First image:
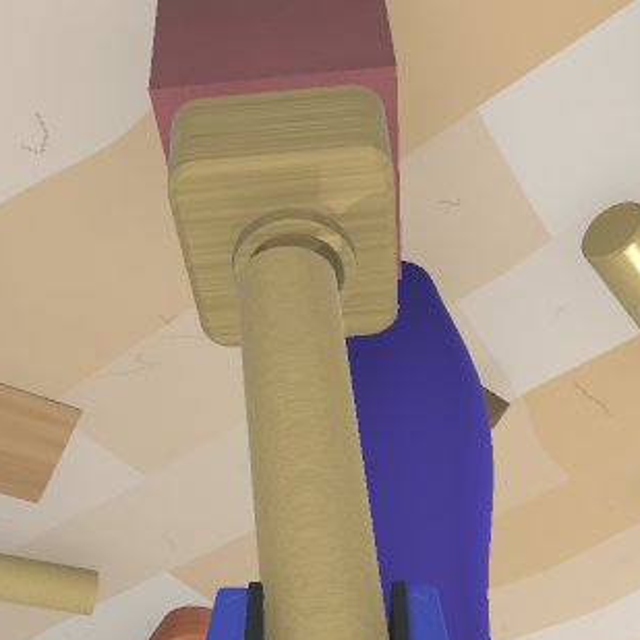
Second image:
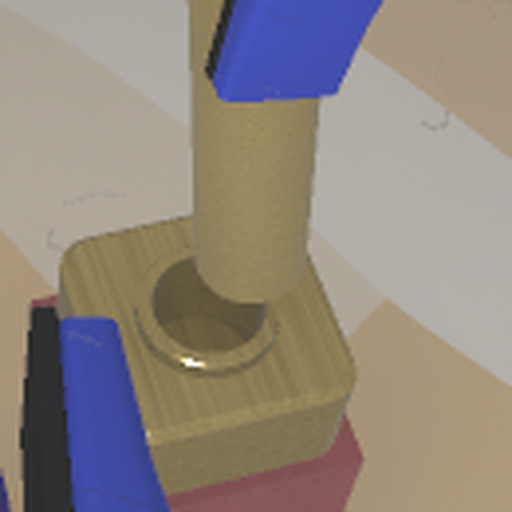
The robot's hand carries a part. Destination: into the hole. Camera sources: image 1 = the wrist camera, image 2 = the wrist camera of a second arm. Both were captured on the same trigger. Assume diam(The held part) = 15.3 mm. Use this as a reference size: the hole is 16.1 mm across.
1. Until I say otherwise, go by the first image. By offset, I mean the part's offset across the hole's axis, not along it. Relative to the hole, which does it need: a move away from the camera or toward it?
away
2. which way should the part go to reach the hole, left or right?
right
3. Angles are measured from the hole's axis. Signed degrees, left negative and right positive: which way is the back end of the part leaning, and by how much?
+3°
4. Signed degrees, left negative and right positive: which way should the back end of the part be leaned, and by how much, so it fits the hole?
-3°
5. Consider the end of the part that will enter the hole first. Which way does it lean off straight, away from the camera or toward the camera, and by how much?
Toward the camera, 7°
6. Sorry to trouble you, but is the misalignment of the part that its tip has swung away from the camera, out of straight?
No
